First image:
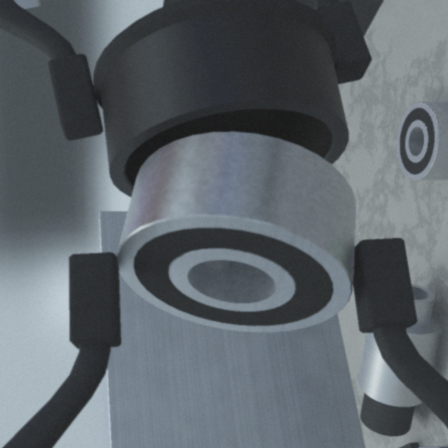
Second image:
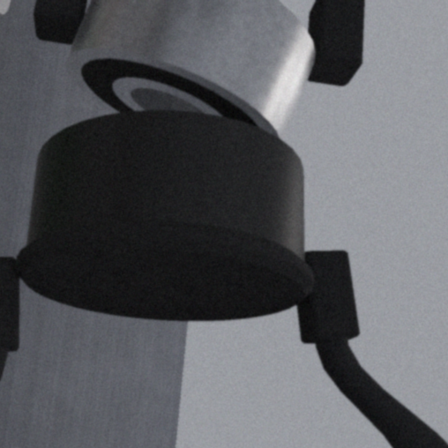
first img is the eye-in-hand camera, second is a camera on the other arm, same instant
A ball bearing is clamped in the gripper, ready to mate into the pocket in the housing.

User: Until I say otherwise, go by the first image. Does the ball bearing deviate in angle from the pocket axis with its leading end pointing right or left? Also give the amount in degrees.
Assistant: Right, 15.1°
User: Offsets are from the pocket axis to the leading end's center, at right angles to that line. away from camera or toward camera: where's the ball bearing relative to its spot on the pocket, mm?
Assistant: toward camera, 5 mm
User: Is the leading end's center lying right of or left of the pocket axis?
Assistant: Right
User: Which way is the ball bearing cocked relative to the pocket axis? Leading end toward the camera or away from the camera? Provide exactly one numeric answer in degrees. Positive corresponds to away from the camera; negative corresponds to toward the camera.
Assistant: +16.2
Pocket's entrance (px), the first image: (228, 163)
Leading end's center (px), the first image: (243, 206)
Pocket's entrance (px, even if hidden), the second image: (167, 177)
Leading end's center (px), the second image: (170, 109)
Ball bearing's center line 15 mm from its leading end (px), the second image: (198, 42)
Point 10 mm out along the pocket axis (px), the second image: (170, 133)
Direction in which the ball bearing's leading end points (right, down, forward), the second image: [-0.38, 0.92, -0.06]
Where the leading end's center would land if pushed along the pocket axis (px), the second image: (167, 165)
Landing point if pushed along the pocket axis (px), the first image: (234, 152)
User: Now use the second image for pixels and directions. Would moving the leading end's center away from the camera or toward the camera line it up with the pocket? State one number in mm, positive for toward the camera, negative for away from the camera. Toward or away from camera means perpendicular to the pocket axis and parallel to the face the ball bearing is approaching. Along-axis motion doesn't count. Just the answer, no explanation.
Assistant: -5
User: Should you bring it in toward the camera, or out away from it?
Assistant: Out away from it
